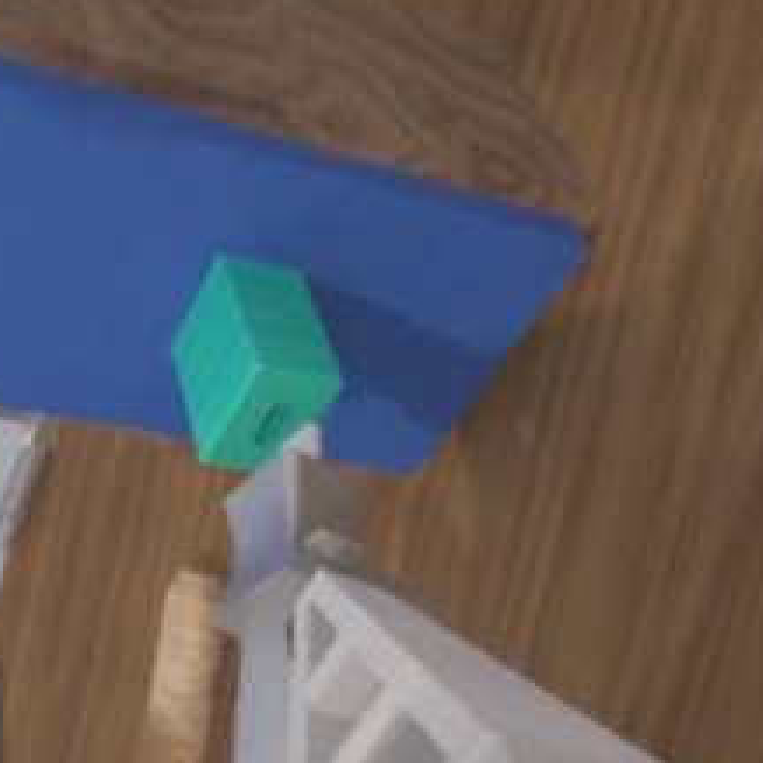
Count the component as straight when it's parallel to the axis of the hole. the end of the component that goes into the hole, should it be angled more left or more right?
left
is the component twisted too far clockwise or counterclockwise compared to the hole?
clockwise
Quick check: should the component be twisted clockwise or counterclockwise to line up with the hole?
counterclockwise
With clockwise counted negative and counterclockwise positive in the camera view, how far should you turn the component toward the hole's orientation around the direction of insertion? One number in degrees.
+11°
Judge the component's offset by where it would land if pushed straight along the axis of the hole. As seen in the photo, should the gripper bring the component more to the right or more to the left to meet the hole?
It should bring it more to the left.
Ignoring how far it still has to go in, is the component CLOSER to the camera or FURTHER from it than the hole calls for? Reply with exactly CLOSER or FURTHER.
CLOSER
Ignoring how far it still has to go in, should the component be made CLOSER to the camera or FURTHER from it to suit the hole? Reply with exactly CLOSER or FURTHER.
FURTHER
